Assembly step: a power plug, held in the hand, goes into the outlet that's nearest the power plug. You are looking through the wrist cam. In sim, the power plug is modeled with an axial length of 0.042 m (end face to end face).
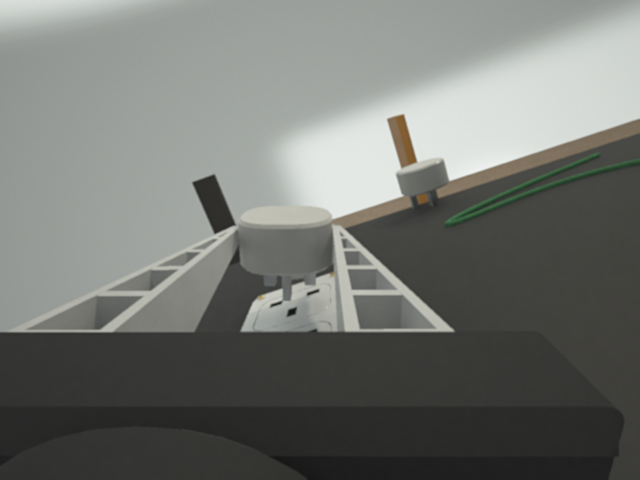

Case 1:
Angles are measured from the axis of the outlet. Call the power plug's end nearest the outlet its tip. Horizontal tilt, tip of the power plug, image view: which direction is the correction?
Right

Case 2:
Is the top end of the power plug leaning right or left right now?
Right

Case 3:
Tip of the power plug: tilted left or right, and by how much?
Left by 18°

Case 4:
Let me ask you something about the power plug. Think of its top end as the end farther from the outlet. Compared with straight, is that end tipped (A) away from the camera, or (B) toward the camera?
B
